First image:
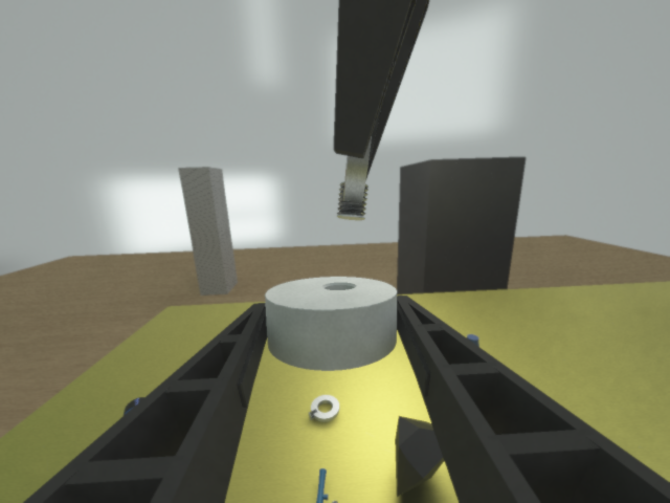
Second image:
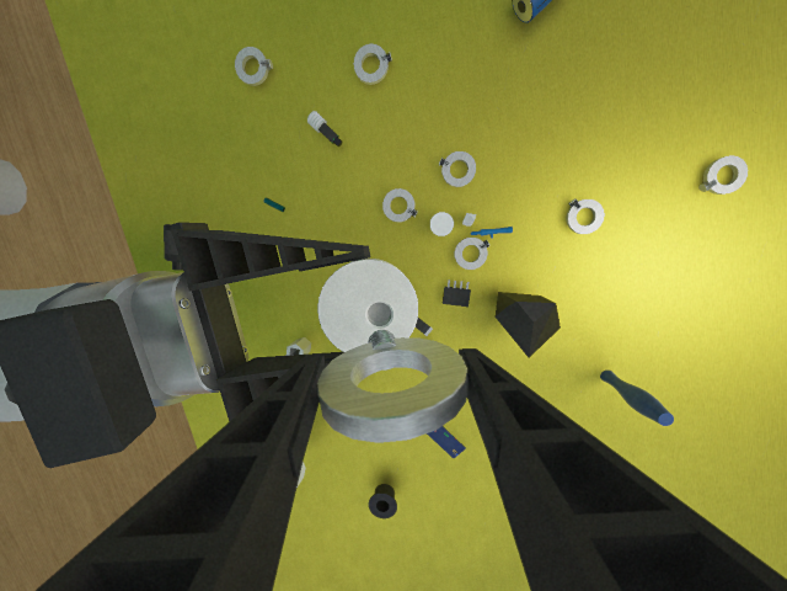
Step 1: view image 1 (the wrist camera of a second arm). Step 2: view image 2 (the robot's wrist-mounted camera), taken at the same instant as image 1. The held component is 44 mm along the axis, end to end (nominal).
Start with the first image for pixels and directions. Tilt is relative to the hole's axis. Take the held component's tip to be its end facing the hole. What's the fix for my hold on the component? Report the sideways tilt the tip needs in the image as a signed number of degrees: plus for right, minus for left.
7°

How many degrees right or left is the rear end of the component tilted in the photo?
7° right.

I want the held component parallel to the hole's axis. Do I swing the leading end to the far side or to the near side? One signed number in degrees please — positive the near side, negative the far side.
-5

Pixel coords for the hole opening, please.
[339, 286]

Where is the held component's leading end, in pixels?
[350, 218]

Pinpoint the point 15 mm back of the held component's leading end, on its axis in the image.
[355, 173]

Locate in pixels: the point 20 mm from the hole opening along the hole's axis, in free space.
[337, 228]

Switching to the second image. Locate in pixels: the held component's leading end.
[381, 341]

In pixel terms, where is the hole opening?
[379, 314]

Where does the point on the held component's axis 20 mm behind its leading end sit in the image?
[389, 370]

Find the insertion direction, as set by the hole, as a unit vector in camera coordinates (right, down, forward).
[-0.05, -0.16, 0.99]

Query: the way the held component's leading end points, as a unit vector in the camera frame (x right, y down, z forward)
[-0.16, -0.26, 0.95]

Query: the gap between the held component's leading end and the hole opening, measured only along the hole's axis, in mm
23.1

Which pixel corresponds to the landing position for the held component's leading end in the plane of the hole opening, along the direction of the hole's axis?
[380, 325]

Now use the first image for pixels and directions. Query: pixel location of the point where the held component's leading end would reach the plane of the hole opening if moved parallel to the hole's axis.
[352, 285]

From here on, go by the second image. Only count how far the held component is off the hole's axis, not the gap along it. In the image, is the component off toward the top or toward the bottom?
Bottom

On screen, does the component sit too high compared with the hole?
No

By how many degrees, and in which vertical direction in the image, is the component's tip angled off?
6° up
